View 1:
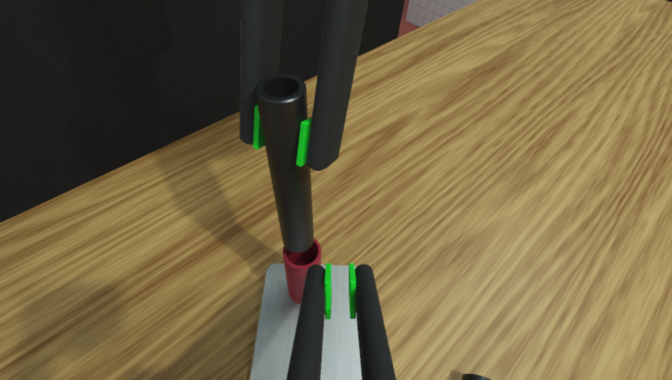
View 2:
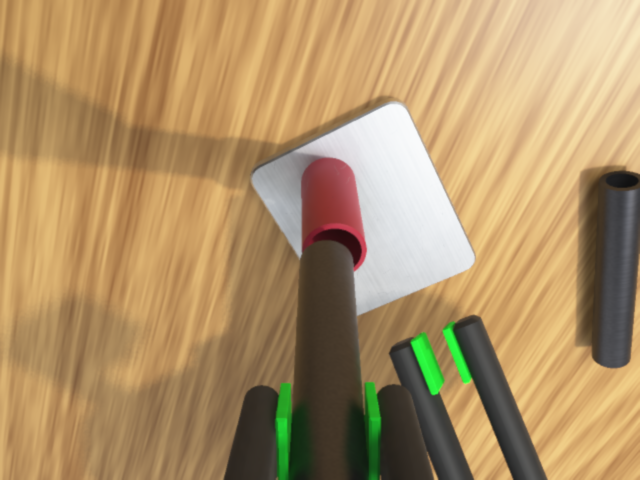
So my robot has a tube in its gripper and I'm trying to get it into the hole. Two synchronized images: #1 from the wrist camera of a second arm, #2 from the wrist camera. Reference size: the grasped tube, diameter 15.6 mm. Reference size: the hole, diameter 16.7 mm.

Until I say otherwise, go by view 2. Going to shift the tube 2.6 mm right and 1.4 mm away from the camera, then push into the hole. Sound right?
Yes. It's already straight, so go ahead.
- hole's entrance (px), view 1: (302, 250)
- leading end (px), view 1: (298, 238)
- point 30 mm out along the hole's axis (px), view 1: (300, 216)
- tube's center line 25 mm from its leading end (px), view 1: (294, 208)
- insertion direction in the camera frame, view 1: [-0.05, 0.64, 0.77]
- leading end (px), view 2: (326, 263)
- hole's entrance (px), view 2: (334, 252)
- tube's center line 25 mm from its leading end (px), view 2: (326, 316)
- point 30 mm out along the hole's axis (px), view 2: (339, 313)
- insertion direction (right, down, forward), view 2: [-0.03, -0.52, 0.85]
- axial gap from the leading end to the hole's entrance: 7.6 mm
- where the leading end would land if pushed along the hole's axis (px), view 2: (325, 249)
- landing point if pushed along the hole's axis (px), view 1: (298, 246)
